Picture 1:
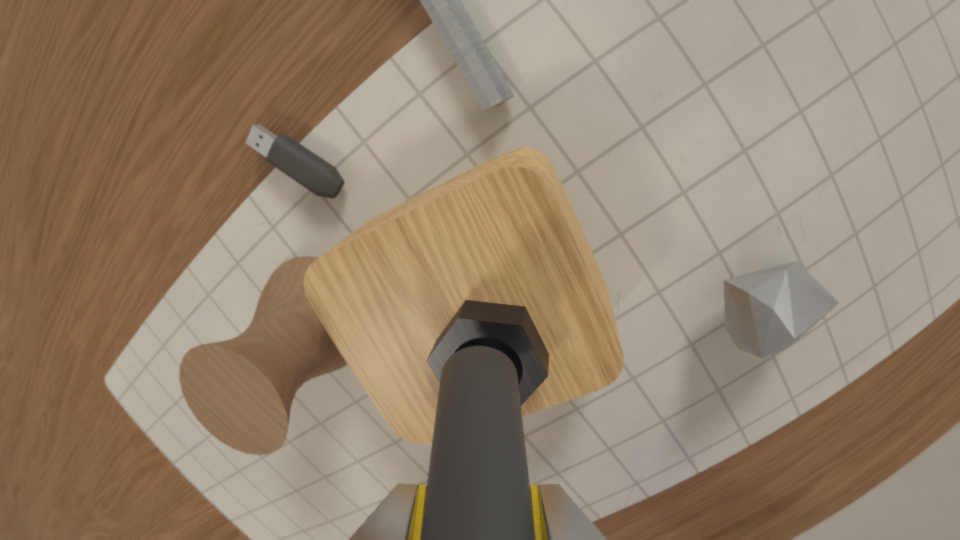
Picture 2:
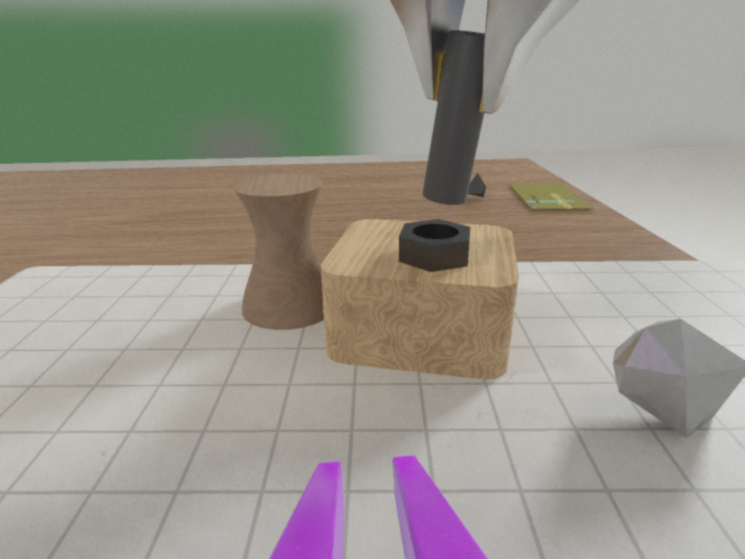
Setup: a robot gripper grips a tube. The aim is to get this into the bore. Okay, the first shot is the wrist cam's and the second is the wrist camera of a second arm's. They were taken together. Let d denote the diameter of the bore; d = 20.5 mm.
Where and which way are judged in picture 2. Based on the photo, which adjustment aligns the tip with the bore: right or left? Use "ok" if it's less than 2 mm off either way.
Left

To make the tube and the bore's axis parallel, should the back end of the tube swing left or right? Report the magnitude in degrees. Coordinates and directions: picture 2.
Left, 7°

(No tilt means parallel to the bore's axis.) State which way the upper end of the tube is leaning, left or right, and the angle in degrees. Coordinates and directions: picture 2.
Right, 7 degrees

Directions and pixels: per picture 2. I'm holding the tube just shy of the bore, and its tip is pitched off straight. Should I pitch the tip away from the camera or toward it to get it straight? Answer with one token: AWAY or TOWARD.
TOWARD

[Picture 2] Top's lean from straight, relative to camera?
4° toward the camera.

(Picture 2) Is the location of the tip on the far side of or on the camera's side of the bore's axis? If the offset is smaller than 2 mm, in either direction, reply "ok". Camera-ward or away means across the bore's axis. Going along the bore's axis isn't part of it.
Far side

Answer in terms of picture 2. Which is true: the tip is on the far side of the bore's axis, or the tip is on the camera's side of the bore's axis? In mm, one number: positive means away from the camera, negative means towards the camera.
5.1

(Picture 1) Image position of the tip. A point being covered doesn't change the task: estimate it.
[478, 379]

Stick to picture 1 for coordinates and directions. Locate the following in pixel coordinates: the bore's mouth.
[486, 369]

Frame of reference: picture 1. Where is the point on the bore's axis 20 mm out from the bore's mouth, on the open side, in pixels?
[475, 411]

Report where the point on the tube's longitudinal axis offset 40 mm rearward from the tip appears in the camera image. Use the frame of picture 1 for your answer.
[478, 495]

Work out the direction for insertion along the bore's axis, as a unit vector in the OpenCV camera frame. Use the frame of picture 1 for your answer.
[0.15, -0.35, 0.92]

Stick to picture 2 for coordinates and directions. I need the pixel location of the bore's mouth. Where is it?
[435, 231]

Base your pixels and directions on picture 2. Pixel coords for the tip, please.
[444, 196]

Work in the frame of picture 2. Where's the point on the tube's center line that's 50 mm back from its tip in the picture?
[467, 74]

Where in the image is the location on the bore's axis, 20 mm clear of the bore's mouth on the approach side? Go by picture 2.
[437, 186]

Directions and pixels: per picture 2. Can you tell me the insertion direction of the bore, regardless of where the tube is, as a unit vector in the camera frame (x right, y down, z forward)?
[0.01, 0.91, 0.42]

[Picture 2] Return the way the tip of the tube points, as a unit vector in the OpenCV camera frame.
[-0.10, 0.86, 0.50]

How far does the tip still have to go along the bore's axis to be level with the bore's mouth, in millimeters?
14.2 mm

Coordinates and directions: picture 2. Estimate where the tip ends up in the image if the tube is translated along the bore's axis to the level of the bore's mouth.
[442, 227]

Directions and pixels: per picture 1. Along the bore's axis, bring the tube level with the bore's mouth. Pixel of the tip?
[486, 351]

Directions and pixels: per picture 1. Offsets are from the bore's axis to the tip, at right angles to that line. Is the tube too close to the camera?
Yes.
